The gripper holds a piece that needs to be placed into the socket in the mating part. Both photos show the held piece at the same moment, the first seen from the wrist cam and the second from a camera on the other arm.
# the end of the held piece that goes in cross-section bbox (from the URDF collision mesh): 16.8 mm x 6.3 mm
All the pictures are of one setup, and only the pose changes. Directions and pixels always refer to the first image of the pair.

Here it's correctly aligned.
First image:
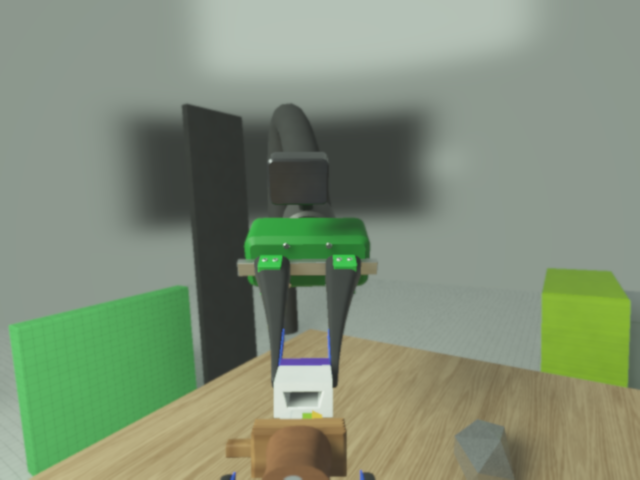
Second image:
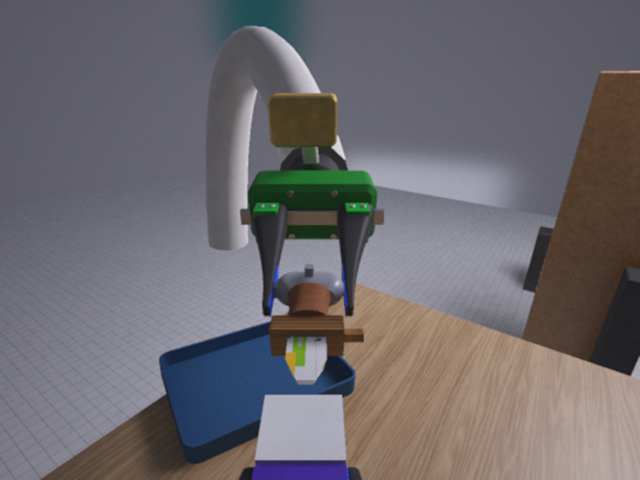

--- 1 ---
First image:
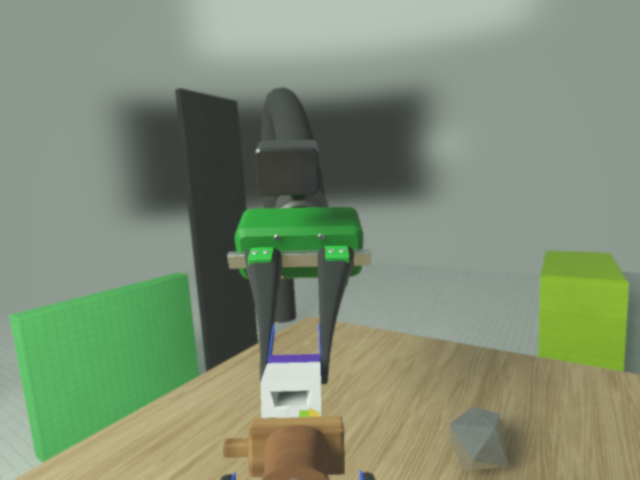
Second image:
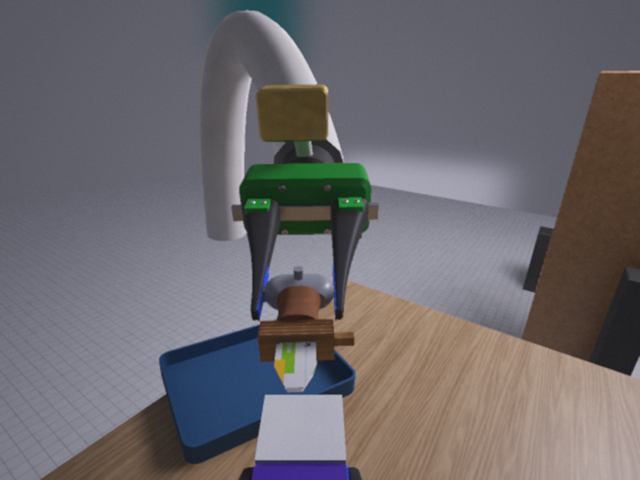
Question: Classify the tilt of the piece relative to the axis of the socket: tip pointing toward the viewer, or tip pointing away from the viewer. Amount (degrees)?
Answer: 1 deg away
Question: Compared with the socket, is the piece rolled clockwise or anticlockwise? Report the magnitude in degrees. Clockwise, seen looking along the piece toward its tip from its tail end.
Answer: 1 deg clockwise
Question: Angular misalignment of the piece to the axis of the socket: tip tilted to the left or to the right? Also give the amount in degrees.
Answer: 1 deg left
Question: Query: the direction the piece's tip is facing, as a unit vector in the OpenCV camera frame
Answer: [-0.04, -0.02, 1.00]
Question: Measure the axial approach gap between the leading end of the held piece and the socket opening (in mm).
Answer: 9.0
